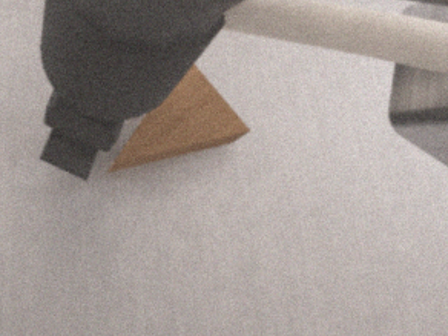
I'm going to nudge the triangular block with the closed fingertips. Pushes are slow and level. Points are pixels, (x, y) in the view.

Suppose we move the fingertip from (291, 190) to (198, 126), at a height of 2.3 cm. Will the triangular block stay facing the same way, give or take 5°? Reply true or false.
false
